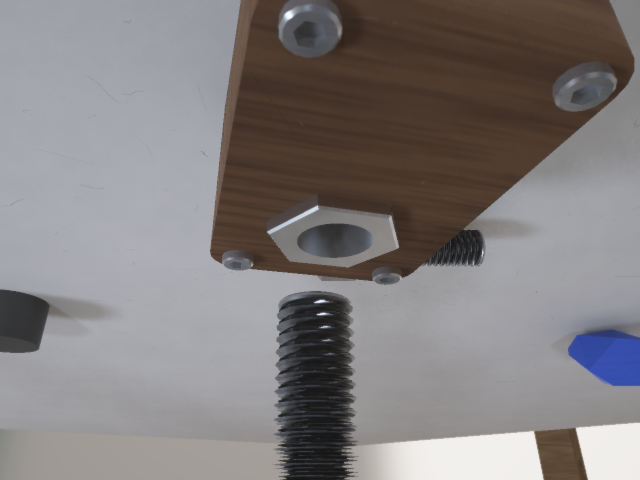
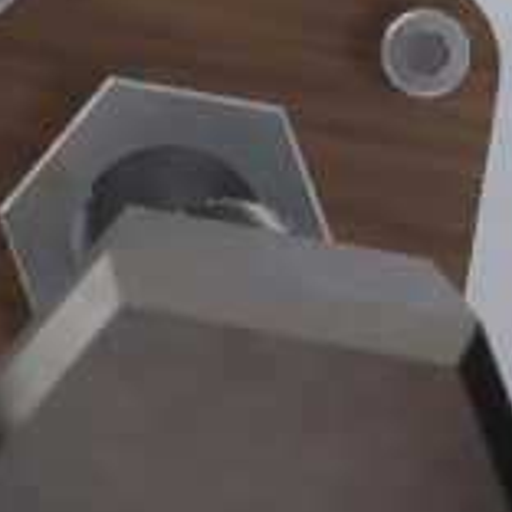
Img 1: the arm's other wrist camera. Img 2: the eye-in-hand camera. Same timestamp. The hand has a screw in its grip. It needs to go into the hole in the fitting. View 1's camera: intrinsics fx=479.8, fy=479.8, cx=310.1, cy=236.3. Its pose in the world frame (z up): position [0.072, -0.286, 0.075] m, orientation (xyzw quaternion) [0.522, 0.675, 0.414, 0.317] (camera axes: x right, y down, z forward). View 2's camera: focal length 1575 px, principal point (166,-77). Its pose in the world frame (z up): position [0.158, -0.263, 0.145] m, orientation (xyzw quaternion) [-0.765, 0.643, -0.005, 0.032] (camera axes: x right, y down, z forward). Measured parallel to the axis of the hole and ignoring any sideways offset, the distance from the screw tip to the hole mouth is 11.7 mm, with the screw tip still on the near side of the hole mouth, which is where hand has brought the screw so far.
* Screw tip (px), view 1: (314,303)
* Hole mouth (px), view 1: (335,241)
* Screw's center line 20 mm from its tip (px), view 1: (315,440)
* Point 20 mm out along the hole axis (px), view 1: (338,358)
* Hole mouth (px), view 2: (170,243)
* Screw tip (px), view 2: (226,296)
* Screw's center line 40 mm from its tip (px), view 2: (233,508)
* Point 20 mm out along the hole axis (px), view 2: (159,298)
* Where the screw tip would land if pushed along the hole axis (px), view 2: (225,264)
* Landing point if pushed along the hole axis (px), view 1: (314,237)
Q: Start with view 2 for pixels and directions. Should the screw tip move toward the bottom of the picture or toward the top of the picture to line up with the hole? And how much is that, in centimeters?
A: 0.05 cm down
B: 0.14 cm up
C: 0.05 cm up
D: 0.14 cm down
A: B
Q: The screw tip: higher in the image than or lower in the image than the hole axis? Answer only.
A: Lower
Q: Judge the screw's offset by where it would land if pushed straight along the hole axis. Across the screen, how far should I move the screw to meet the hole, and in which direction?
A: 3.7 mm to the left
